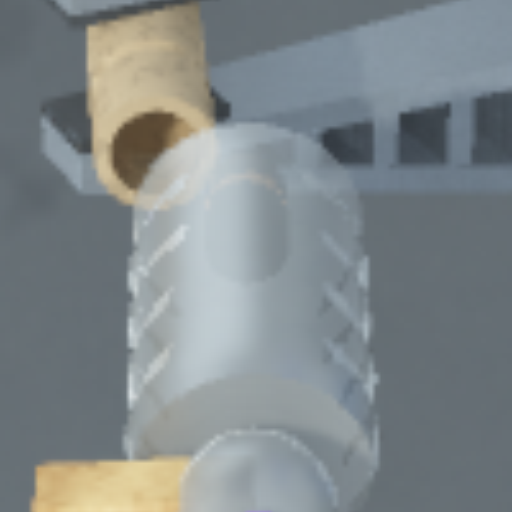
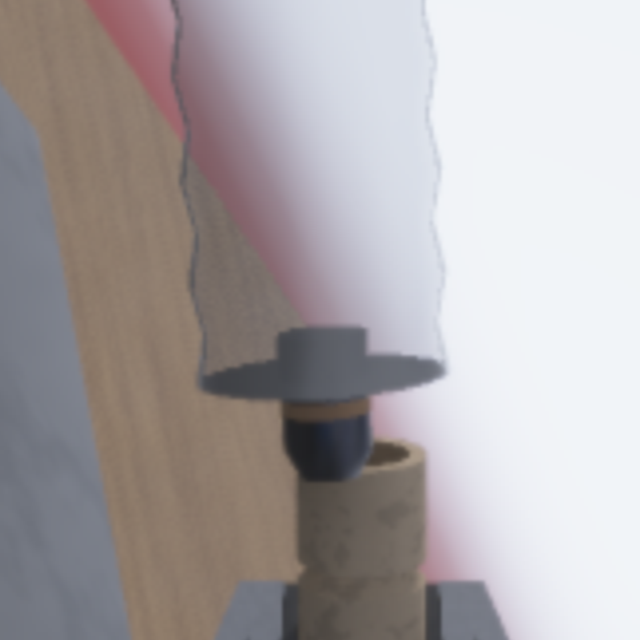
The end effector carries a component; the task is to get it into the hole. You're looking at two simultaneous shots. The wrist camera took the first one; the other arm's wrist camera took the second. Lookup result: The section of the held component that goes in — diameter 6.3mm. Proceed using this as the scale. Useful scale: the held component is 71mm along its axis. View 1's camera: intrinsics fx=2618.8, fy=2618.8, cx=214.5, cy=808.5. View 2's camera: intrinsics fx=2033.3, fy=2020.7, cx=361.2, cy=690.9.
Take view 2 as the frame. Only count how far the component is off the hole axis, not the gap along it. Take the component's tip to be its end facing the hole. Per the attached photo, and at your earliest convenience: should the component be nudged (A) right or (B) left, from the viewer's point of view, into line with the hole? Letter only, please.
A

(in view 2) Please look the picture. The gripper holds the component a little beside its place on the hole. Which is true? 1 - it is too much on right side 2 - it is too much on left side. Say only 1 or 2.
2

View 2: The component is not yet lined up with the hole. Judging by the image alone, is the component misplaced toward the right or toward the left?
Toward the left

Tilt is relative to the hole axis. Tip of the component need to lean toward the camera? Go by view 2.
No

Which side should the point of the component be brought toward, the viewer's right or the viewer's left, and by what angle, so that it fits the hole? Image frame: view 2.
The viewer's left, 3°

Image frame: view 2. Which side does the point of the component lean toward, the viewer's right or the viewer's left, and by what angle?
The viewer's right, 3°

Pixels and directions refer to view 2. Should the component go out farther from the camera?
Yes

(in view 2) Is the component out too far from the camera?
No

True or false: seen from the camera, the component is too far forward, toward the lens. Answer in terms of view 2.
True
